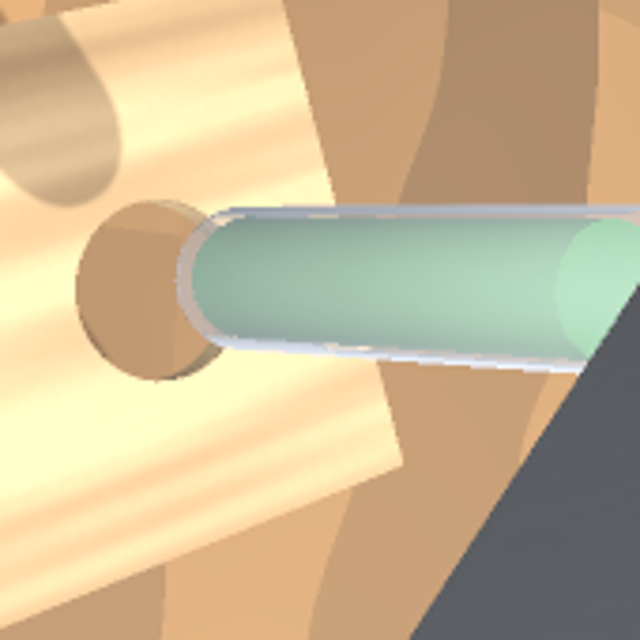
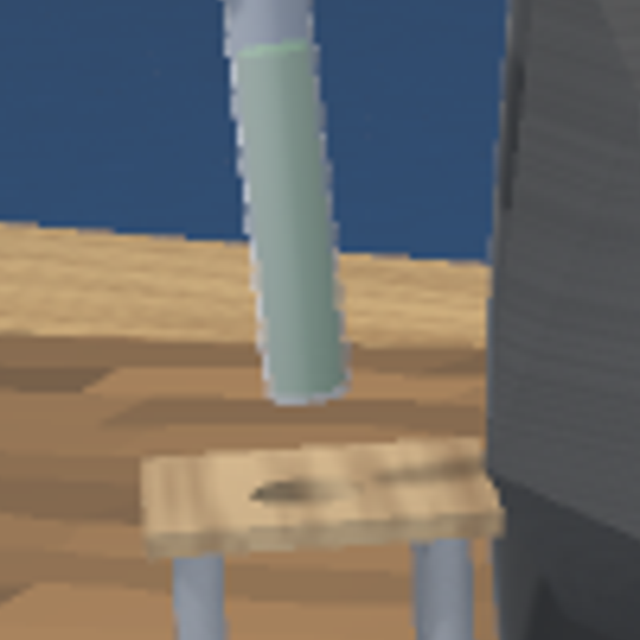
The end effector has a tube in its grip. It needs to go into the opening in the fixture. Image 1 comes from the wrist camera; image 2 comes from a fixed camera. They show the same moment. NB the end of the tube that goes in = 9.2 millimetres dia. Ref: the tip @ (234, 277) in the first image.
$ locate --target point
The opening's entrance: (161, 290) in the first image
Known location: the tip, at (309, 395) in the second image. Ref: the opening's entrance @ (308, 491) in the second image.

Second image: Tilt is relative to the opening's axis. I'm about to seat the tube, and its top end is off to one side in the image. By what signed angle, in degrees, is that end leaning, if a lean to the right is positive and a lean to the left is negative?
-4°
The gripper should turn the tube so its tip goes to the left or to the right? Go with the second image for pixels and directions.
So the tip goes to the left.
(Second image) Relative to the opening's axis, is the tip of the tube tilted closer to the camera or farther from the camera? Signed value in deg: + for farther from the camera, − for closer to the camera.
0
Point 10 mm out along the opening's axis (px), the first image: (240, 283)
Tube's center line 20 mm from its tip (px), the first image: (419, 283)
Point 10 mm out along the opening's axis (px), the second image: (304, 398)
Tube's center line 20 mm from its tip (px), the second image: (289, 210)
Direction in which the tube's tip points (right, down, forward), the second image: [0.10, 0.99, 0.05]
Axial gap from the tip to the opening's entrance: 10.2 mm
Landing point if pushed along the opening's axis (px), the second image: (313, 490)
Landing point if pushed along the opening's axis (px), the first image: (153, 284)
